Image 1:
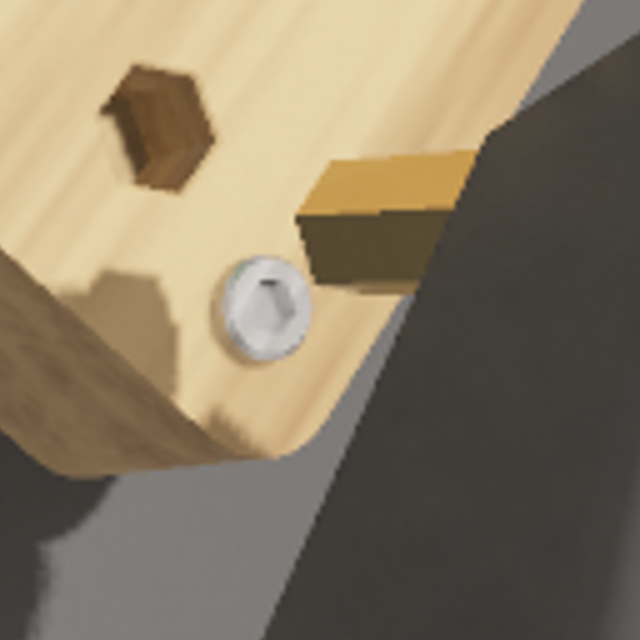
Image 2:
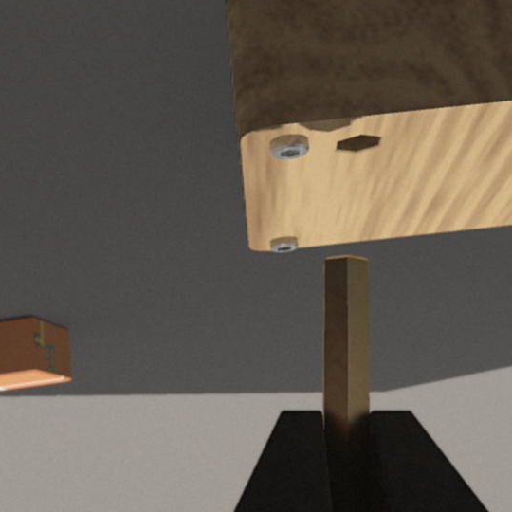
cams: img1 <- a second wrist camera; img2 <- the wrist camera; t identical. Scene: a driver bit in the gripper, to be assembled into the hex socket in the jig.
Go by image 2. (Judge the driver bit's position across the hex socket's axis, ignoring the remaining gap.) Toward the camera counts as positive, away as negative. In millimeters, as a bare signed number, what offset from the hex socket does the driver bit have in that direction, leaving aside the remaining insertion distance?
4.9

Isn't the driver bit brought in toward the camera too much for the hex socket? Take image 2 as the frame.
Yes

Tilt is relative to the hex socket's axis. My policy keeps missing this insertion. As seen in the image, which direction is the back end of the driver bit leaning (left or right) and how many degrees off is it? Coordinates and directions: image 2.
Left, 7 degrees

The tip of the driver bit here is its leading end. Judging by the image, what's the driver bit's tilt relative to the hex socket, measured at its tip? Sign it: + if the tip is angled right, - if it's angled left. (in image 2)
7°
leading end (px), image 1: (344, 228)
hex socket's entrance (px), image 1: (158, 128)
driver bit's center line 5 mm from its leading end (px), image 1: (425, 224)
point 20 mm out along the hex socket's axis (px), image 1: (403, 54)
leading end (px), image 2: (345, 260)
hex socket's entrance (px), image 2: (358, 144)
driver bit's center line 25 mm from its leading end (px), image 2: (346, 499)
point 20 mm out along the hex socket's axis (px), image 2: (383, 310)
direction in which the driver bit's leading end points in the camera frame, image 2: [0.02, -0.96, 0.27]
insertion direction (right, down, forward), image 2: [-0.11, -0.96, 0.27]
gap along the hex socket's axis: 14.8 mm
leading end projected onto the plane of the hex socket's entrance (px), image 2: (328, 133)
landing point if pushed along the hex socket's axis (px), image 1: (166, 268)
